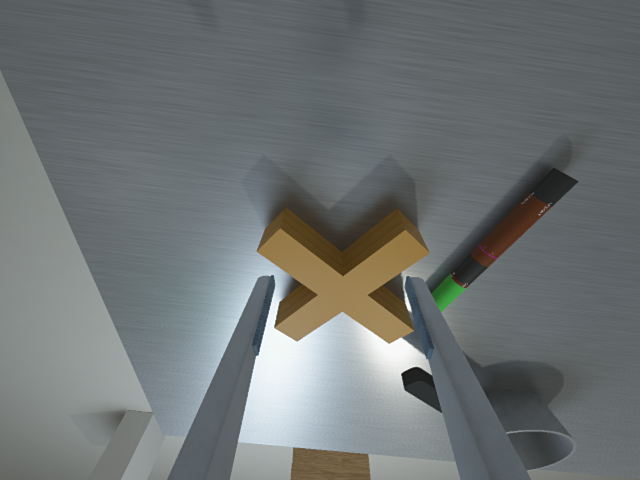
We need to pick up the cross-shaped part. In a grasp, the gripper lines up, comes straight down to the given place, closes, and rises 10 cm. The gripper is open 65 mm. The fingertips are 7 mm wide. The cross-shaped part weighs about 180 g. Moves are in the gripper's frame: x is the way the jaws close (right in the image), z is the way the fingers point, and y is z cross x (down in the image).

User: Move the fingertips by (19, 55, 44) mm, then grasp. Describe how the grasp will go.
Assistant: The fingers miss it, and close on air.
